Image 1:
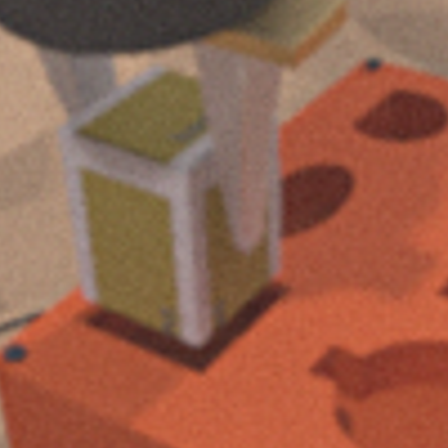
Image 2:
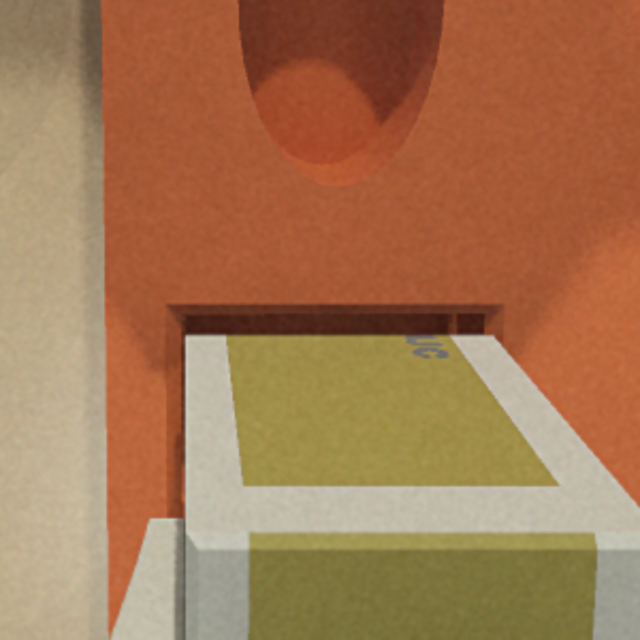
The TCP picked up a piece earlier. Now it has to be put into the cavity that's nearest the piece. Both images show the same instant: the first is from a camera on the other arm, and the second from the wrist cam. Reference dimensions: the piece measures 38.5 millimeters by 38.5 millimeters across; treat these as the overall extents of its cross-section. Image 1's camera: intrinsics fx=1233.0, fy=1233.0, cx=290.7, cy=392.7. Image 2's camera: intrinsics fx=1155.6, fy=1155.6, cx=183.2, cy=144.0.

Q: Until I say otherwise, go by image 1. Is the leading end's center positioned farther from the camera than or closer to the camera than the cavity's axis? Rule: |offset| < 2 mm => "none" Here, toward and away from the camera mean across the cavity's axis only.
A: none
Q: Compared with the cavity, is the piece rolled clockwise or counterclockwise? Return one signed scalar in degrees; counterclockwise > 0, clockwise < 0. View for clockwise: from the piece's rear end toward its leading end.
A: 0
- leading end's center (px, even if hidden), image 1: [183, 286]
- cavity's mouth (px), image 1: [184, 303]
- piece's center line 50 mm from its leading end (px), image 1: [170, 123]
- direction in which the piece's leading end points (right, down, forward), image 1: [0.01, 0.75, 0.67]
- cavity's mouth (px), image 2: [332, 464]
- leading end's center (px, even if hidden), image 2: [335, 478]
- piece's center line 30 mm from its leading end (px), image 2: [373, 605]
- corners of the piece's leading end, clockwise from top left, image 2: [193, 341], [483, 341], [472, 611], [192, 611]
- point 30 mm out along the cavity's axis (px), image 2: [367, 582]
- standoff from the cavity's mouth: 0.005 m
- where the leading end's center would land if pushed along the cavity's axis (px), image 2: [330, 461]
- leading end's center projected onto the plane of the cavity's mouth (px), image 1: [184, 302]
